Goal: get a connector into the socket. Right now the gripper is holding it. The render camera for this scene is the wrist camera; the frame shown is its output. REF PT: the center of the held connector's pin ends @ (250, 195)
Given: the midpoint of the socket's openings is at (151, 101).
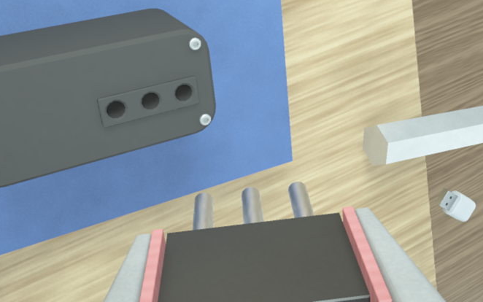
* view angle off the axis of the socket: 24 deg
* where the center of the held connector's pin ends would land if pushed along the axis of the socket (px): (177, 111)
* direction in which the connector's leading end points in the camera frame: [-0.07, -0.34, 0.94]
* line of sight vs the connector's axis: 32 deg
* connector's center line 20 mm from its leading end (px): (256, 244)
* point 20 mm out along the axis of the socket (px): (167, 122)
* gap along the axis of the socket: 0.0624 m
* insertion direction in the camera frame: [-0.42, -0.29, 0.86]
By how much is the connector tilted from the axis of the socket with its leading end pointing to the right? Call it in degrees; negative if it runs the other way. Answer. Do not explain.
21
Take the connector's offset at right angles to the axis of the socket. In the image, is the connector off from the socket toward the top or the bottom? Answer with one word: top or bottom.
bottom
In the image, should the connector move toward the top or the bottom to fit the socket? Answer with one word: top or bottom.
top
